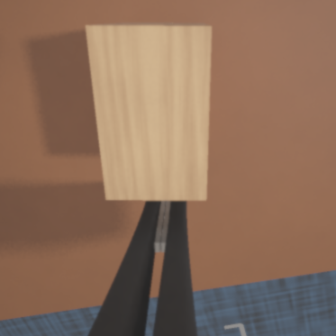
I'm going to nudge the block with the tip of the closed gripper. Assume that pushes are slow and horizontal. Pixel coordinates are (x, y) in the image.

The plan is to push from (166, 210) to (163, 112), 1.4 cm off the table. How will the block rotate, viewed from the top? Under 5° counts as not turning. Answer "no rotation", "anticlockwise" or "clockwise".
no rotation
